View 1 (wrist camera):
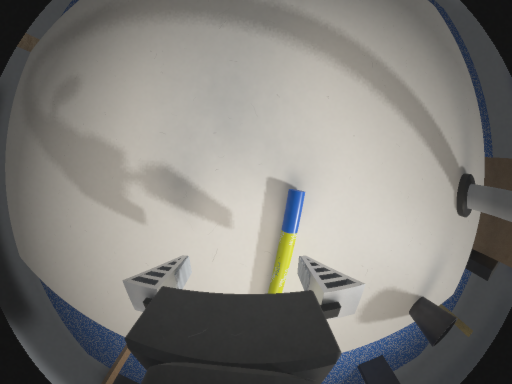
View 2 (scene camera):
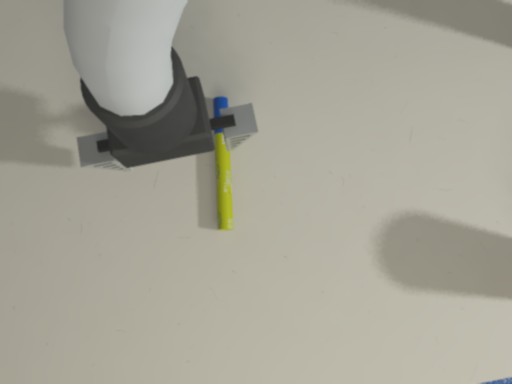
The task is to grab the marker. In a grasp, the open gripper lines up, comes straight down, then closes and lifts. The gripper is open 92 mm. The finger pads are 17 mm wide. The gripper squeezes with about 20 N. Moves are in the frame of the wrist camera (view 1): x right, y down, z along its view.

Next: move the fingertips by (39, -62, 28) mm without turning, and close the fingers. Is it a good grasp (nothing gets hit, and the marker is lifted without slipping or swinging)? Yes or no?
Yes
